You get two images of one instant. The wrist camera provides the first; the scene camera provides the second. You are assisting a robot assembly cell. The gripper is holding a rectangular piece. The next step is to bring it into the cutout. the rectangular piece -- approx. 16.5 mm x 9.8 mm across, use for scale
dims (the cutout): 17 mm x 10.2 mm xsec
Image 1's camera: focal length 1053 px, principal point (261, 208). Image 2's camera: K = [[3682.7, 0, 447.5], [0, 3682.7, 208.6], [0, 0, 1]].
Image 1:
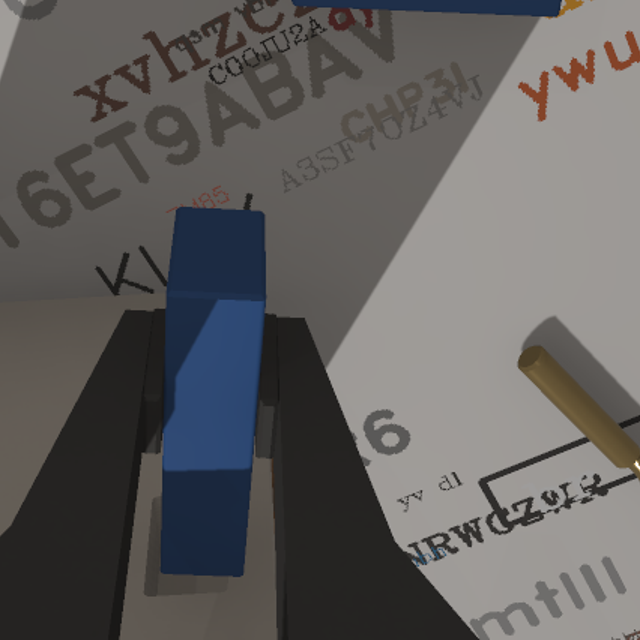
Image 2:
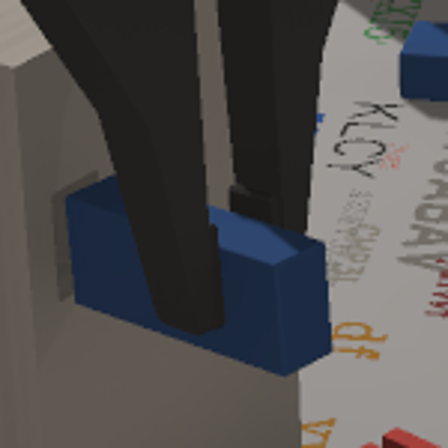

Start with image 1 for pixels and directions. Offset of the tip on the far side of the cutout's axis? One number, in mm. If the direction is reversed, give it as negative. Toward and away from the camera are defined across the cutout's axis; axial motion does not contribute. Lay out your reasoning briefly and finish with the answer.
Image 1: tip at (204, 523), cutout at (188, 541)
Image 2: tip at (93, 238), cutout at (78, 235)
Let g be the gap along the axis, d the offset away from image 1's camera, and s the offset to the right in image 1
s ≈ 2.3 mm
In image 1 it looks 1.9 mm out along the axis: 0.71 g + 0.71 d - 0.01 s = 1.9
In image 2 it looks -0.3 mm across the axis (down is positive): 0.76 d + 0.65 s = -0.3
Solving: g = 5.1 mm, d = -2.4 mm
Answer: -2.4
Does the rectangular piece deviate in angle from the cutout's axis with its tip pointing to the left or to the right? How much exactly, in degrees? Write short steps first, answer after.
Tip at (204, 523)
30 mm back along its center line: (214, 331)
If it were straight, that would be at (182, 321)
The difference has a component of 29.8 px to the right
At about 9.18 px/mm, that's 29.8 / 9.18 = 3.2 mm
Its tail end leans asin(3.2 / 30) = 6° that way, so its tip points to the left
Answer: Left, 6°
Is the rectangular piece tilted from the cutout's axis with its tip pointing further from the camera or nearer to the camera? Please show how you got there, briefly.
If it were straight, the rectangular piece would be seen about 46° from end-on
It's seen about 42° from end-on
Its tail end leans 46 - 42 = 4° nearer to the camera, so its tip points further from the camera
Answer: Further
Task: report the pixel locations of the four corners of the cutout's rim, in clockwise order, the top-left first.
(152, 496), (228, 492), (227, 591), (143, 596)
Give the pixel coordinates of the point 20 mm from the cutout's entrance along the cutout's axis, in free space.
(173, 418)
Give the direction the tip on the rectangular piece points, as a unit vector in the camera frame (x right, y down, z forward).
[-0.06, 0.85, 0.52]
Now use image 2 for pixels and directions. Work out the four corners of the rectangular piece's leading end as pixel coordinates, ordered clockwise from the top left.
(64, 197), (111, 176), (121, 278), (75, 300)
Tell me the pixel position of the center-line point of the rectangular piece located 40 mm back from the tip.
(301, 308)
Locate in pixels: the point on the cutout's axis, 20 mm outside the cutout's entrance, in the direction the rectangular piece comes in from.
(190, 271)
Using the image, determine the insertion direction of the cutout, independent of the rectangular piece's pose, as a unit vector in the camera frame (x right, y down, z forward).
[-0.82, -0.24, 0.51]
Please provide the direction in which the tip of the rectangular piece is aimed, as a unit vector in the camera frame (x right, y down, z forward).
[-0.75, -0.23, 0.62]
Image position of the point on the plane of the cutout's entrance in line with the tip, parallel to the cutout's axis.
(65, 229)
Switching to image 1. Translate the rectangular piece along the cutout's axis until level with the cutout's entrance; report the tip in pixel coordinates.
(207, 552)
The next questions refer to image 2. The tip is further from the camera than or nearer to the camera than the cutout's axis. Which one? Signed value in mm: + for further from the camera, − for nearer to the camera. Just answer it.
-3.2
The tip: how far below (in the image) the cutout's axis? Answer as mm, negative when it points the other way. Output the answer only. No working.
-0.3
